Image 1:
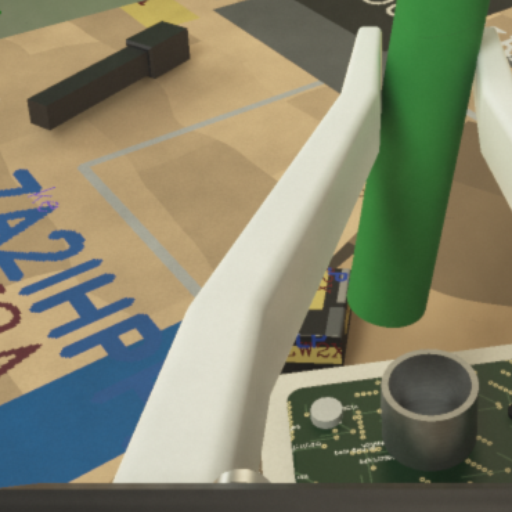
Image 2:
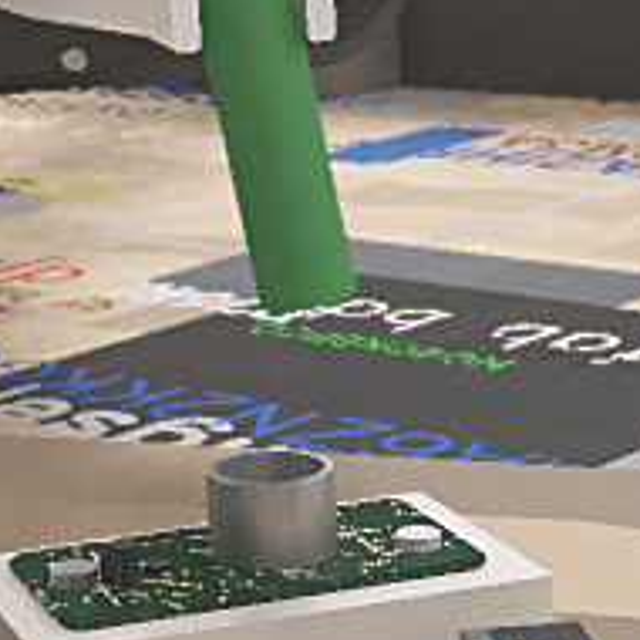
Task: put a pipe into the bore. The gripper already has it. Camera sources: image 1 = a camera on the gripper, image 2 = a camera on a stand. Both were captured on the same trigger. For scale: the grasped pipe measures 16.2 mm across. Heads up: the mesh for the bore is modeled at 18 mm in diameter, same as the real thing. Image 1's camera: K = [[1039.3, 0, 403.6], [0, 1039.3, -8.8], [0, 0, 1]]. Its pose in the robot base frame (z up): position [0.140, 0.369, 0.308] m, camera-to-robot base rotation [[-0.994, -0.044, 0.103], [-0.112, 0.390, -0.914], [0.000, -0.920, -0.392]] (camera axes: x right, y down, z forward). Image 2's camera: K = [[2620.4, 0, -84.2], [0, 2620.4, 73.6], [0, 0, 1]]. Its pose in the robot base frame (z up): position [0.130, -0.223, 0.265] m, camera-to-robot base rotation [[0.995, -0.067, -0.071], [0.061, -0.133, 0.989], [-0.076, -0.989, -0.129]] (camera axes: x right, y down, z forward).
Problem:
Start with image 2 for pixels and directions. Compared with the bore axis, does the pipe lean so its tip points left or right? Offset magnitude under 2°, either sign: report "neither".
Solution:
right
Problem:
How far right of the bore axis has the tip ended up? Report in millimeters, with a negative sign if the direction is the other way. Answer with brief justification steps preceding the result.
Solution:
Tip at (308, 297), bore at (269, 467)
Gap along the axis ≈ 26.6 mm
Pushed straight in, it lands at (318, 454)
Its miss has a component of 49.5 px right
Scale that way ≈ 6.12 px/mm
Offset = 49.5 / 6.12 = 8.1 mm
Final answer: +8.1
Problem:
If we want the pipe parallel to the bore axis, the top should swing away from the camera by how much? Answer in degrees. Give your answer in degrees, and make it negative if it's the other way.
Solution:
+2
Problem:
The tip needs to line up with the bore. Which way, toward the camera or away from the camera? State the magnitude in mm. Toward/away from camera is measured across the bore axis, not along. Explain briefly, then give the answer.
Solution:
Image 2: tip at (308, 297), bore at (269, 467)
Image 1: tip at (386, 300), bore at (430, 383)
Let g be the gap along the axis, d the offset away from image 2's camera, and s the offset to the right in image 2
s ≈ 8.1 mm
In image 2 it looks 27.3 mm out along the axis: 0.96 g + 0.28 d = 27.3
In image 1 it looks 15.6 mm out along the axis: 0.72 g - 0.68 d + 0.1 s = 15.6
Solving: g = 26.6 mm, d = 6.4 mm
Final answer: toward, 6.4 mm
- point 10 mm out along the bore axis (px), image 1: (430, 347)
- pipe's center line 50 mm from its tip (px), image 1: (427, 82)
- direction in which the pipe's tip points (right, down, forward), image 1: [-0.16, 0.91, 0.38]
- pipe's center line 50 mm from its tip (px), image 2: (244, 3)
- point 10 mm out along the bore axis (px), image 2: (265, 407)
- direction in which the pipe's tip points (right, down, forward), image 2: [0.23, 0.96, 0.14]
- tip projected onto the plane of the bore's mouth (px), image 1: (387, 400)
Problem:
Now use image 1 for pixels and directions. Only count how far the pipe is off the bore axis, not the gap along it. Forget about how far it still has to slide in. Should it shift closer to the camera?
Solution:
No
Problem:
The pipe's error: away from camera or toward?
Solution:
Toward the camera.
